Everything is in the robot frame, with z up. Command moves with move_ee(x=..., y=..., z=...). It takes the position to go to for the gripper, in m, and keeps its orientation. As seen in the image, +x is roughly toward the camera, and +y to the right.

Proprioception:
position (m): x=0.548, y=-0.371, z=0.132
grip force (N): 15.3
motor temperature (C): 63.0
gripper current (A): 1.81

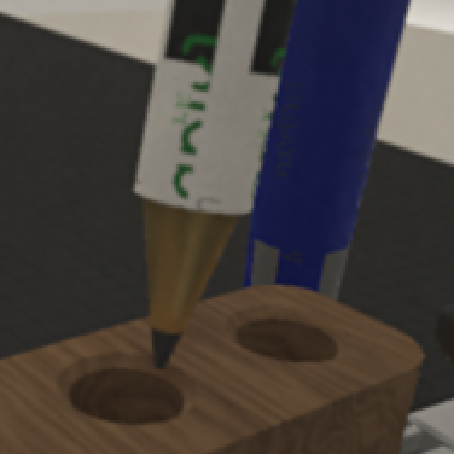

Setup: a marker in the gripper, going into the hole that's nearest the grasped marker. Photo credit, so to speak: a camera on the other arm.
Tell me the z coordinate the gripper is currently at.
0.132 m

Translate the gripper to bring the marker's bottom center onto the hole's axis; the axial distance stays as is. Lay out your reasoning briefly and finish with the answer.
Now at x=0.548, y=-0.371, z=0.132
Move by x=0.002, y=-0.004, z=0.000
x: 0.548 + 0.002 = 0.550
y: -0.371 - 0.004 = -0.375
z: 0.132 + 0.000 = 0.132
=> move_ee(x=0.550, y=-0.375, z=0.132)
